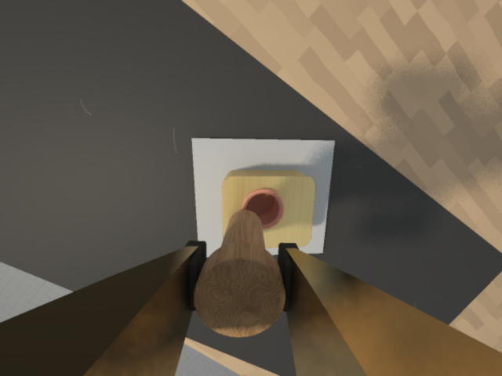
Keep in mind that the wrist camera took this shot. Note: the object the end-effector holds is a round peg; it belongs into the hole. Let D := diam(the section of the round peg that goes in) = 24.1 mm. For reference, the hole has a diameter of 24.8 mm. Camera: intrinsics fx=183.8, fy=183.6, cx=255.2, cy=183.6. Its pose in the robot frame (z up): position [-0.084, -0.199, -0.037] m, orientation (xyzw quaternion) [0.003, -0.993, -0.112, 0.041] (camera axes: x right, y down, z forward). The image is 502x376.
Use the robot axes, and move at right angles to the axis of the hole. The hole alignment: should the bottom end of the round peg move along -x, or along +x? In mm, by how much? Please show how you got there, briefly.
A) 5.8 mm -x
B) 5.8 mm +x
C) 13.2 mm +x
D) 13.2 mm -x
Move right ≈ 14.9 mm, along [-0.98, -0.18, 0.00]
Move farther from the camera ≈ -7.8 mm, along [-0.18, 0.98, 0.00]
x: 14.9 × -0.98 + -7.8 × -0.18 = -13.2 mm
=> D
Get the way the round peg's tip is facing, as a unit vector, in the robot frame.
[-0.05, 0.04, -1.00]
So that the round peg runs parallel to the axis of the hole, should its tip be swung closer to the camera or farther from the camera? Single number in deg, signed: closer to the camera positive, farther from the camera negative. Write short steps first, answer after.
Tip at [244, 225]
50 mm back along its center line: [241, 269]
If it were straight, that would be at [247, 273]
The difference has a component of 4.8 px closer to the camera
At about 1.91 px/mm, that's 4.8 / 1.91 = 2.5 mm
Its back end leans asin(2.5 / 50) = 3° that way, so its tip points farther from the camera
=> 3
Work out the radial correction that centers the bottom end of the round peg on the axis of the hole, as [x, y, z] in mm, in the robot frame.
[-13.3, -10.3, 0.0]
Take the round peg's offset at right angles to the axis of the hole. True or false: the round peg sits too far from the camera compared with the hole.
True
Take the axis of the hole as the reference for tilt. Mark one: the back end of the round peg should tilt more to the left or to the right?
right
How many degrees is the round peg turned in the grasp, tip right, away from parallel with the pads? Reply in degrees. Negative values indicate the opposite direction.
0
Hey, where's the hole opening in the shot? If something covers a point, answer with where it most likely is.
[263, 210]
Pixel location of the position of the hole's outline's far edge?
[265, 225]
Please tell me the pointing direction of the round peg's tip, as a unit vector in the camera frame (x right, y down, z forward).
[-0.03, -0.18, 0.98]
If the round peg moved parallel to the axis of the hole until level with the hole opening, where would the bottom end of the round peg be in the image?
[244, 224]
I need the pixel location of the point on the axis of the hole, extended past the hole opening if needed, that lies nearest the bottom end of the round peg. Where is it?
[263, 211]
